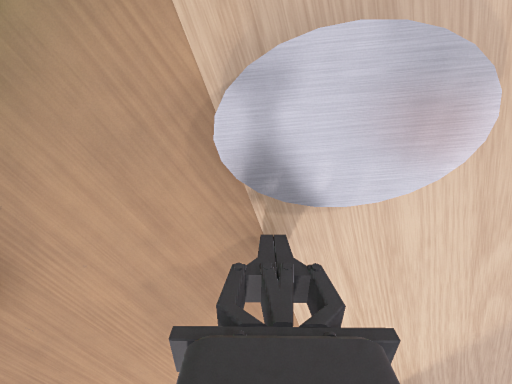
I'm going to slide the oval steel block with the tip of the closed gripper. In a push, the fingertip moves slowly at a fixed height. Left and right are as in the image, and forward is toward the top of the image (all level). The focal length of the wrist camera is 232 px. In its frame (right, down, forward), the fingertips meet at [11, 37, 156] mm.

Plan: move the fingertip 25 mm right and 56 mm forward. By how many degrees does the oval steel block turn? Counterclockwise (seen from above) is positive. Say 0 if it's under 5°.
0
